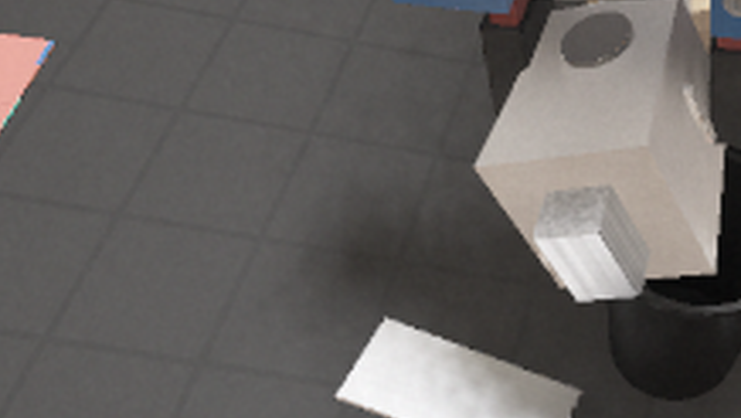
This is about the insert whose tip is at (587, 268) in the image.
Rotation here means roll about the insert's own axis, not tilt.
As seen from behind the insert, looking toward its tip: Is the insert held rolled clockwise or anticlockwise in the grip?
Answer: Clockwise
